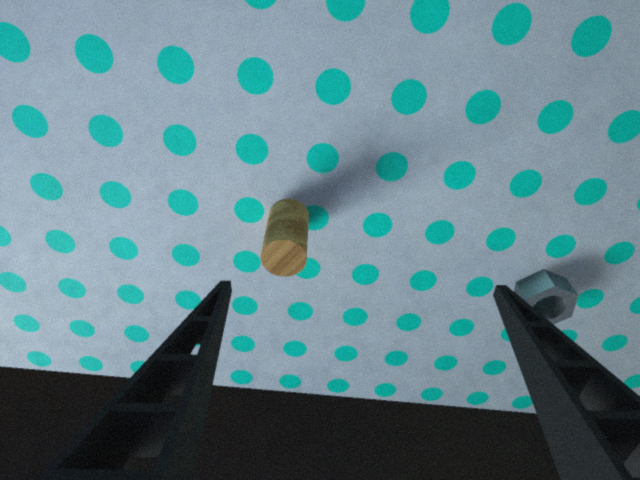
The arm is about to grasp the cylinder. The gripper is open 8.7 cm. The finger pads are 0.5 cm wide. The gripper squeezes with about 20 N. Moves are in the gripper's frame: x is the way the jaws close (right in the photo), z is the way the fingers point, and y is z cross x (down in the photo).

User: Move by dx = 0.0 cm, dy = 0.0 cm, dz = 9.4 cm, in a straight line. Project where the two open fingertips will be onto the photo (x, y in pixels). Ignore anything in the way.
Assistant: (263, 164) and (434, 167)

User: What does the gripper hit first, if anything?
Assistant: Nothing
